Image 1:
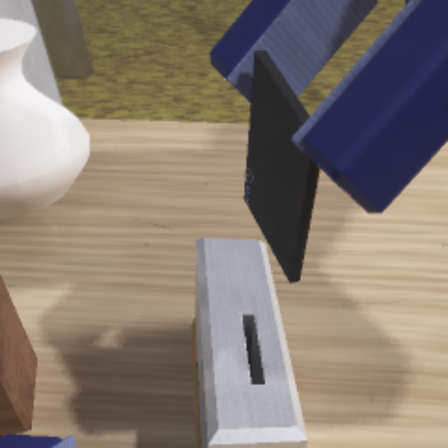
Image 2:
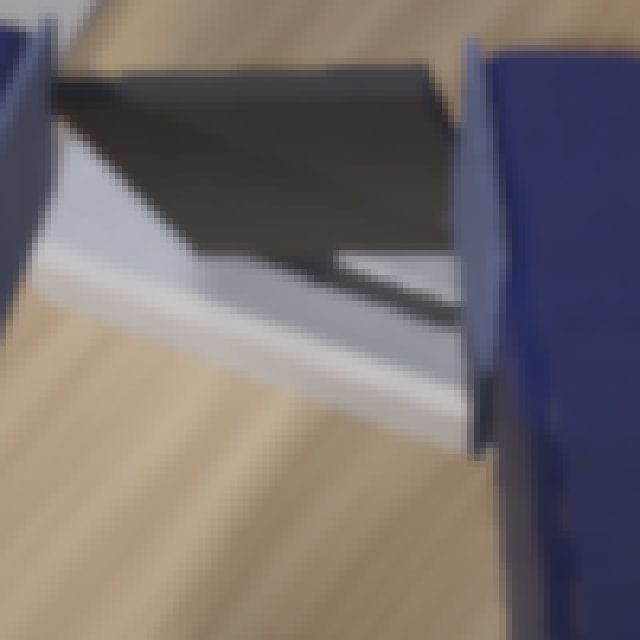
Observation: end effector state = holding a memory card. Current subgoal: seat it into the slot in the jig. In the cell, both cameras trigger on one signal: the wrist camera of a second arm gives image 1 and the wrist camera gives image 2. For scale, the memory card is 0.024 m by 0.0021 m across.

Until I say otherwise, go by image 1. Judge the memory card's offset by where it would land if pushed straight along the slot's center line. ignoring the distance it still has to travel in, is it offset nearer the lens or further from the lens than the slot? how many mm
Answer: further from the lens, 2.6 mm
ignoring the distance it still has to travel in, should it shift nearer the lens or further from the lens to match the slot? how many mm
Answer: nearer the lens, 2.6 mm
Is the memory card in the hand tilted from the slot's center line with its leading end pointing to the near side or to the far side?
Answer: far side
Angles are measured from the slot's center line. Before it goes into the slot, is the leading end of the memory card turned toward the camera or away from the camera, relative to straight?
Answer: away
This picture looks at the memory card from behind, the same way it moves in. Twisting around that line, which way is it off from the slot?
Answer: Counterclockwise.
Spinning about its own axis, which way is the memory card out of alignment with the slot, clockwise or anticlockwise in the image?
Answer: It's out anticlockwise.
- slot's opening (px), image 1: [253, 345]
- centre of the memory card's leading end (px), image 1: [270, 239]
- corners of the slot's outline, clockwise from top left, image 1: [241, 313], [254, 313], [265, 382], [251, 383]
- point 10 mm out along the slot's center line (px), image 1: [256, 308]
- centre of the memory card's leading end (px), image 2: [349, 245]
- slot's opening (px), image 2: [326, 271]
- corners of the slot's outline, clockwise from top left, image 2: [201, 209], [464, 303], [454, 332], [190, 238]
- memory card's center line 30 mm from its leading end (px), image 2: [238, 96]
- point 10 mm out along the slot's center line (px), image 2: [328, 248]
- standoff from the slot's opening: 24.9 mm
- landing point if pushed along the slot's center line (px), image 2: [343, 302]
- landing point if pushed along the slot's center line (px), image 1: [261, 339]
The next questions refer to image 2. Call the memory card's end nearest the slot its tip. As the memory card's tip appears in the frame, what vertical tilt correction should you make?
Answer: Tip tilted up
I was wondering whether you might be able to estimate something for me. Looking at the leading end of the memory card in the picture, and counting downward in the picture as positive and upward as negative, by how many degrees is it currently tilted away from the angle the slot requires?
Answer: +6°
